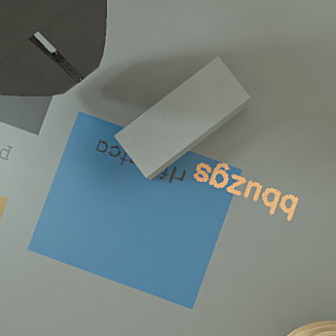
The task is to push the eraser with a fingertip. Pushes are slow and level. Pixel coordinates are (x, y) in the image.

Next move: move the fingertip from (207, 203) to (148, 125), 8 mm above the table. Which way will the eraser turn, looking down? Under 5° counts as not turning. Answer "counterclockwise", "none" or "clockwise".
clockwise
